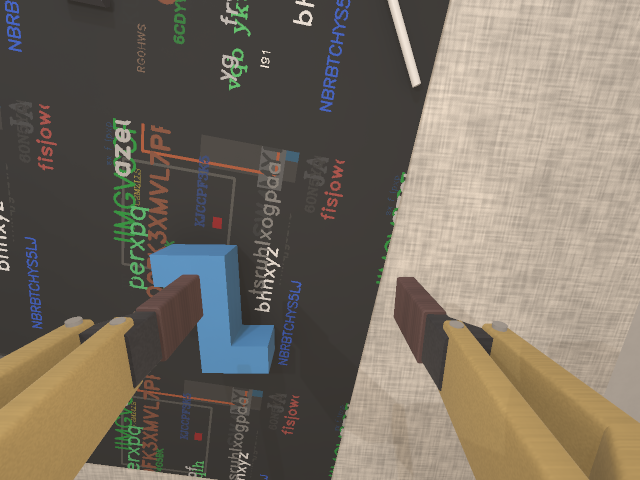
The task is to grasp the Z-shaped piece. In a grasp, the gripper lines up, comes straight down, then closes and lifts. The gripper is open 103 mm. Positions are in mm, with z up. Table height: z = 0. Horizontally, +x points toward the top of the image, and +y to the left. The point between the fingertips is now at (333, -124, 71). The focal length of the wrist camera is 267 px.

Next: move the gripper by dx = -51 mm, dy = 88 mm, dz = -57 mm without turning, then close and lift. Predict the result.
A finger hits the Z-shaped piece on the way in.

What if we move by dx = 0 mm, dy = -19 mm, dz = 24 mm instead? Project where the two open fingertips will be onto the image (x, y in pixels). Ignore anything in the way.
(220, 320) and (452, 322)

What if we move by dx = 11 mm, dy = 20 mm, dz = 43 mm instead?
(93, 319) and (374, 322)

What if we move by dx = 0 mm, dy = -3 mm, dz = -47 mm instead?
(235, 266) and (381, 268)

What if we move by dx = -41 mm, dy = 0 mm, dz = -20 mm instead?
(222, 341) and (382, 342)

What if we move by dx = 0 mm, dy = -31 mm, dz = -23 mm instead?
(268, 279) and (435, 281)

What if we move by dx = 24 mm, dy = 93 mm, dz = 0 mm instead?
(13, 253) and (215, 255)

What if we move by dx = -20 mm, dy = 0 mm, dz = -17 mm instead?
(217, 312) and (385, 314)
